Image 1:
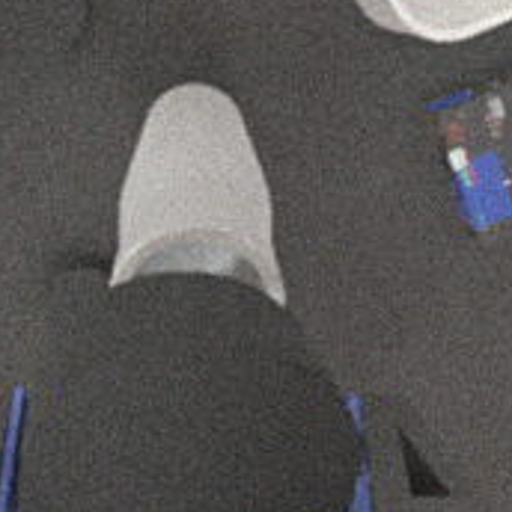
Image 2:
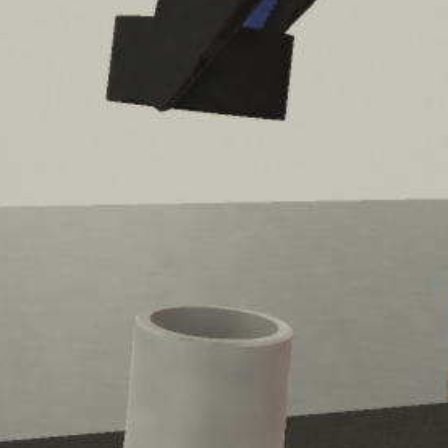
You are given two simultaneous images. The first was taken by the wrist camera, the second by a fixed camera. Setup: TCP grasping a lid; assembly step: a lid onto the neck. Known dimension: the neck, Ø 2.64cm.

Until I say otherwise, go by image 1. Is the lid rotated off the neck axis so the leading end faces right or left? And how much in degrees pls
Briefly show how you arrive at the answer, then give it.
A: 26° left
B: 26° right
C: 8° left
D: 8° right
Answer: Leading end at [176, 406]
10 mm back along its center line: [189, 466]
If it were straight, that would be at [173, 467]
The difference has a component of 15.5 px right
At about 11.26 px/mm, that's 15.5 / 11.26 = 1.4 mm
Its rear end leans asin(1.4 / 10) = 8° that way, so its leading end points left
Answer: C
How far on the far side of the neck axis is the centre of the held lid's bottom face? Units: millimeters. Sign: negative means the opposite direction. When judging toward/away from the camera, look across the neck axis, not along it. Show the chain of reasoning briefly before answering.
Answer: Image 1: leading end at [176, 406], neck at [196, 309]
Image 2: leading end at [195, 110], neck at [214, 322]
Let g be the gap along the axis, d the offset away from image 1's camera, and s the offset to the right in image 1
s ≈ -2.2 mm
In image 1 it looks 9.8 mm out along the axis: 0.43 g + 0.9 d + 0.02 s = 9.8
In image 2 it looks 34.0 mm out along the axis: 0.97 g - 0.06 d + 0.23 s = 34.0
Solving: g = 35.2 mm, d = -5.9 mm
Answer: -5.9
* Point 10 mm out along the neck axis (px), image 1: [196, 340]
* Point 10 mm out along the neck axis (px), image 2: [219, 263]
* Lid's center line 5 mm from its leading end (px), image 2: [198, 80]
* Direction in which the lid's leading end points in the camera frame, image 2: [-0.11, 0.99, -0.08]
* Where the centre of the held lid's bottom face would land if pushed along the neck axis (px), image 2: [177, 320]
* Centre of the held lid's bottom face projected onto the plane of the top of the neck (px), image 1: [181, 273]
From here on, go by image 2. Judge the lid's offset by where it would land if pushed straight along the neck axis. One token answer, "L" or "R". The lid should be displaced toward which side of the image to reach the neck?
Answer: R
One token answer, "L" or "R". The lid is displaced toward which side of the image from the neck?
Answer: L
